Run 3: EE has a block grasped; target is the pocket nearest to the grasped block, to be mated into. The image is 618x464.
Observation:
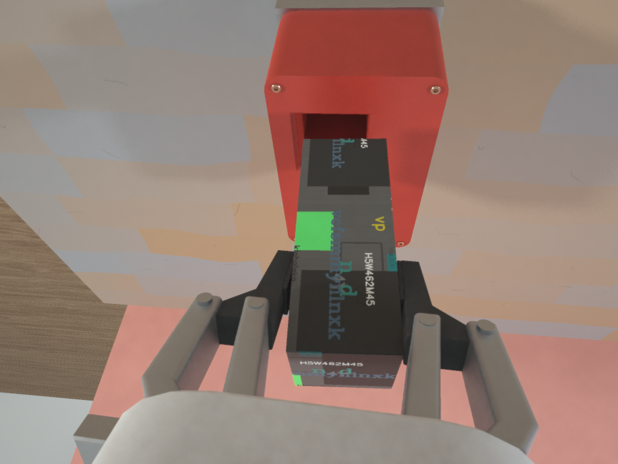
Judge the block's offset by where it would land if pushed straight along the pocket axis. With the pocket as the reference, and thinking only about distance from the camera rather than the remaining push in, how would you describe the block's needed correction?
Further from the camera

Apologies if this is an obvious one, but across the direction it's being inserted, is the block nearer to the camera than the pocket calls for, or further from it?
nearer

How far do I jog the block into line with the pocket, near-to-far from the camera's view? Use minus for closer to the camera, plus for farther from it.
+8.9 mm

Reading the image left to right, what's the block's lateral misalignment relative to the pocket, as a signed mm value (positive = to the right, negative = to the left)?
+5.9 mm

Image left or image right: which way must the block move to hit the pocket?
Image left

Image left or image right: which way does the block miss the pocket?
Image right

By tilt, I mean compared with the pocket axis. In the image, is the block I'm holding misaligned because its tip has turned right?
No

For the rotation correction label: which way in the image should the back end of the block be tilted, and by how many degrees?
Left, 2.4°

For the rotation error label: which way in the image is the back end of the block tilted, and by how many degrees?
Right, 2.4°
